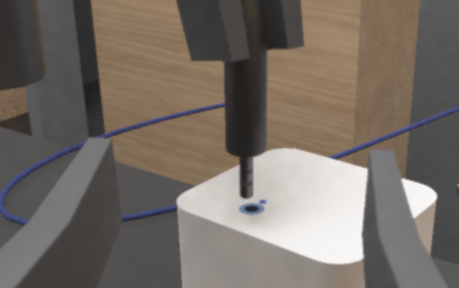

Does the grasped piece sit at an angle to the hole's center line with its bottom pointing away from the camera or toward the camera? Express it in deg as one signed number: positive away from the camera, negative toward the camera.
+5
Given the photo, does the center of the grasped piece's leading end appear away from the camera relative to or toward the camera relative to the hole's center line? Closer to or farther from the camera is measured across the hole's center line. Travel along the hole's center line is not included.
Toward
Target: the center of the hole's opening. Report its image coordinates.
(251, 208)
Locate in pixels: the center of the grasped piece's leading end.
(246, 196)
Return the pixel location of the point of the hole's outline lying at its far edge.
(251, 205)
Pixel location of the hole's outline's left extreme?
(244, 209)
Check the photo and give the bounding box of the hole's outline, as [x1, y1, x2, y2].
[244, 205, 259, 212]
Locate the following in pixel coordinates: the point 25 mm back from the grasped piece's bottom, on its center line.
(245, 107)
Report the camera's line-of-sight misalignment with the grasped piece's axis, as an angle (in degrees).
59
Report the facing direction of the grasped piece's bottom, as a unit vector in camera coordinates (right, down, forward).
[-0.02, 0.86, 0.51]
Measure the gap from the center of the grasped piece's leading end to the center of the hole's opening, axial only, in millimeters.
7
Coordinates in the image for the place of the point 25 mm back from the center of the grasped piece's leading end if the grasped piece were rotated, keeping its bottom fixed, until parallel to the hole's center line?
(244, 103)
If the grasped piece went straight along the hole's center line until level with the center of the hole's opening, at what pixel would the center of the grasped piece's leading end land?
(246, 220)
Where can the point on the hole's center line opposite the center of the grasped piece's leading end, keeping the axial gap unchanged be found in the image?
(251, 185)
